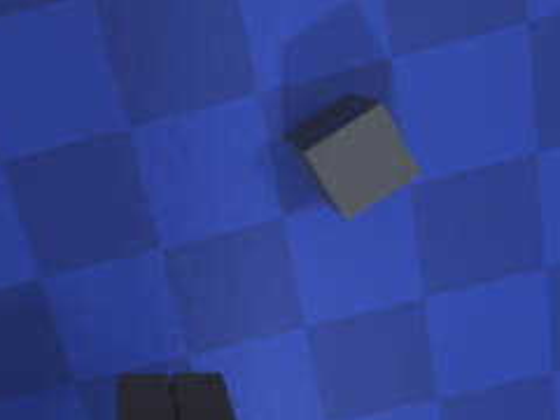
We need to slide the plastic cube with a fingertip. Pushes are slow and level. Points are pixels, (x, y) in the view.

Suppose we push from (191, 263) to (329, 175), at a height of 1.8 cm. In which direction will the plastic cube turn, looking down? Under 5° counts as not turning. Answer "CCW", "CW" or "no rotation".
no rotation
